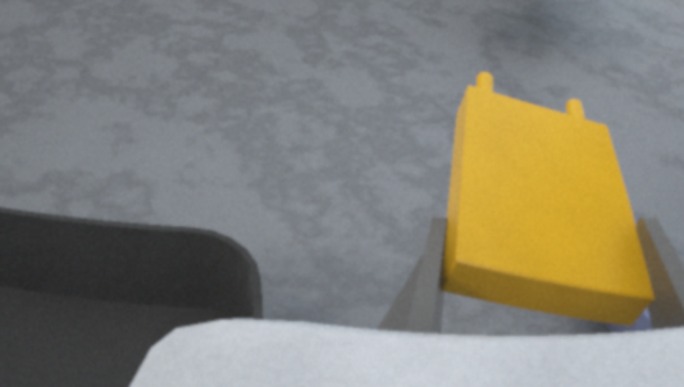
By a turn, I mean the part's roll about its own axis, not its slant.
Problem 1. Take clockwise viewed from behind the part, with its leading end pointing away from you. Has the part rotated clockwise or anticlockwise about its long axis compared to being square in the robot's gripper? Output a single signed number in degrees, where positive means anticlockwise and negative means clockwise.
-18
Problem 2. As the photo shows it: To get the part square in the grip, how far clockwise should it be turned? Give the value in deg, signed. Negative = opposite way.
-18
